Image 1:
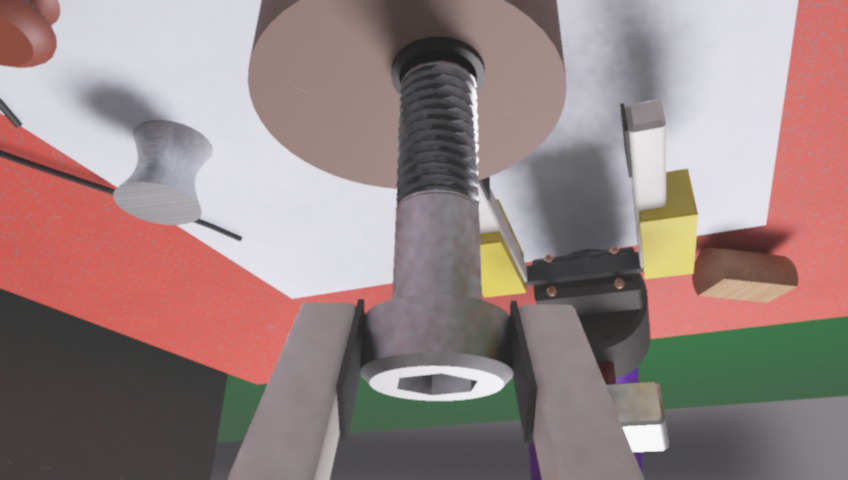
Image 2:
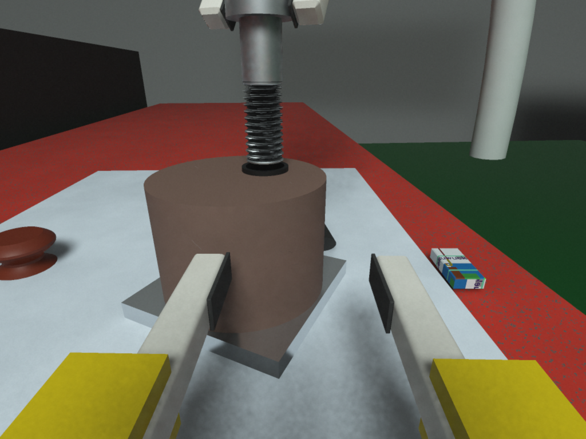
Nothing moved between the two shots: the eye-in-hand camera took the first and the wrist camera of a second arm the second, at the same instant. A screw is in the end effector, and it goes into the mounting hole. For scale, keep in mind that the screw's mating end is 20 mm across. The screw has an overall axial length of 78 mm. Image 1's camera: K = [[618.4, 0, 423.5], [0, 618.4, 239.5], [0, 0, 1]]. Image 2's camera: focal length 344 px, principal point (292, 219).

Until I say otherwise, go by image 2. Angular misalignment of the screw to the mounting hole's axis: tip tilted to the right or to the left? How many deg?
0°
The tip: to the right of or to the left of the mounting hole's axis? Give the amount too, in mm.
right, 0.1 mm
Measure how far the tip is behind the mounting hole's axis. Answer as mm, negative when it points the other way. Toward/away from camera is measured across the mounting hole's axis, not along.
0.0
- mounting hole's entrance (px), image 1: (437, 78)
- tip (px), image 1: (438, 85)
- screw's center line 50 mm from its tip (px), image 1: (437, 258)
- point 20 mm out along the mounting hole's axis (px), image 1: (437, 140)
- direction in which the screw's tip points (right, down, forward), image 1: [0.01, -0.89, 0.46]
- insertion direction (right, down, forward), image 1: [0.02, -0.89, 0.46]
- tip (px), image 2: (265, 160)
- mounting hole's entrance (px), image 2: (265, 165)
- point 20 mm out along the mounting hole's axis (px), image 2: (263, 126)
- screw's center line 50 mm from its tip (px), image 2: (261, 55)
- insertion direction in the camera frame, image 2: [0.00, 0.92, 0.39]
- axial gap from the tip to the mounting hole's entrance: 2.5 mm
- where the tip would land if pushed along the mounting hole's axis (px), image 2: (265, 165)
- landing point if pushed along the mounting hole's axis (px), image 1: (438, 78)
